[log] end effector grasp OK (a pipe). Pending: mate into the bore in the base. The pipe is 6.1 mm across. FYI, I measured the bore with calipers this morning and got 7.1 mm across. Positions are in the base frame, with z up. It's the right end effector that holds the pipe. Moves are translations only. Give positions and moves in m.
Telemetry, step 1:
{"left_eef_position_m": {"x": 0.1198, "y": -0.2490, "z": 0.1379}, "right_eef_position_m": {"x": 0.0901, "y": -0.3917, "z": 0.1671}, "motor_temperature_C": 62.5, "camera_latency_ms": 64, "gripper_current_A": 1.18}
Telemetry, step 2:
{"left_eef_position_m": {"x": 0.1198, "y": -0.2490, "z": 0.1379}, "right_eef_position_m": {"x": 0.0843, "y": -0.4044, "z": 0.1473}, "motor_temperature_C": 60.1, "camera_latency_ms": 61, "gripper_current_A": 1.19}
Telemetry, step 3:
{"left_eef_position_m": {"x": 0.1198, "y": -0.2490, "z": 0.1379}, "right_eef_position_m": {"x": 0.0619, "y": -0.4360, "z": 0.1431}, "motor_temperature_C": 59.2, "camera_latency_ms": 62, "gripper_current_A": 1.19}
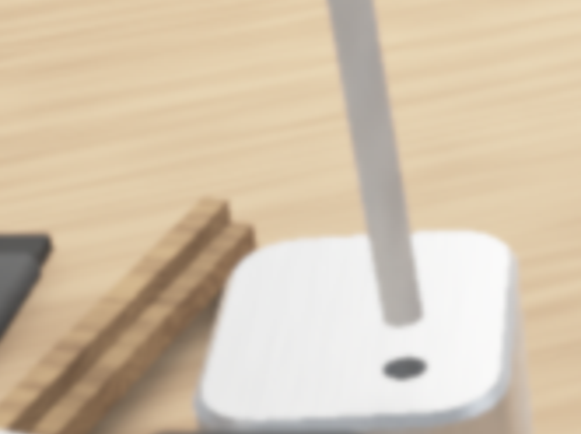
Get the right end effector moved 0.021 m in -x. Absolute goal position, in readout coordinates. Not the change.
{"x": 0.0409, "y": -0.4360, "z": 0.1431}
